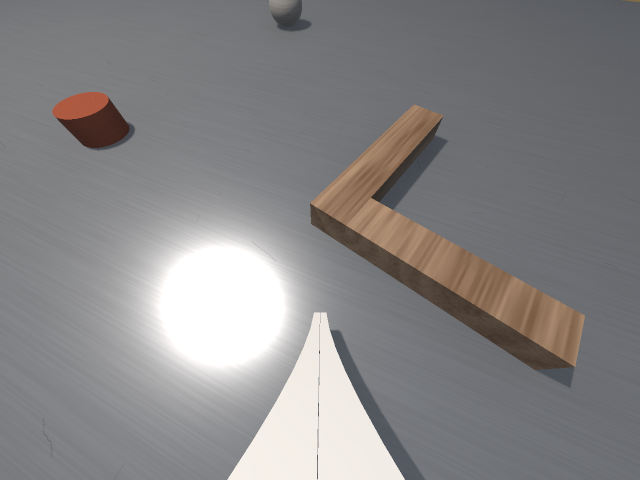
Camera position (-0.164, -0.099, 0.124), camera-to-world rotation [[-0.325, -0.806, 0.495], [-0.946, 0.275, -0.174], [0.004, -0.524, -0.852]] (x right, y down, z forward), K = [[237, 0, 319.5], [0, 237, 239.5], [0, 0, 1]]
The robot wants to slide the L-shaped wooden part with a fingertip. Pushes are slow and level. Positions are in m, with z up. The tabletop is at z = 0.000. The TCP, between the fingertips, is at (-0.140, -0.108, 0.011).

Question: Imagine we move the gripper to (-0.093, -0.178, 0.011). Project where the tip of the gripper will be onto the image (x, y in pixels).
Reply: (403, 207)

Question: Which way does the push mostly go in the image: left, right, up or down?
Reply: up

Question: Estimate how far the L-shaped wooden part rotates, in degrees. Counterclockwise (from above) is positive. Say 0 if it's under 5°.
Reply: 0
